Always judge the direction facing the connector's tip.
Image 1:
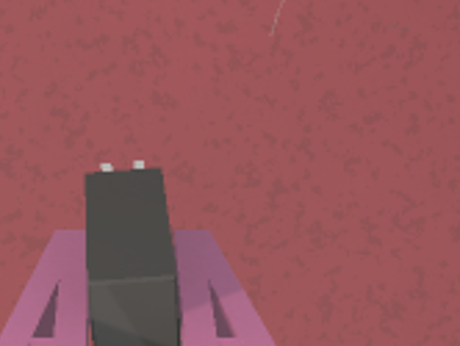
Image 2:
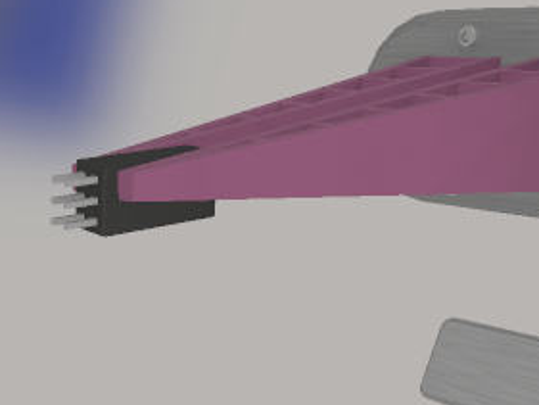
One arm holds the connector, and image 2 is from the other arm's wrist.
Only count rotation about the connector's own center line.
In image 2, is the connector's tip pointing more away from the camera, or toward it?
toward
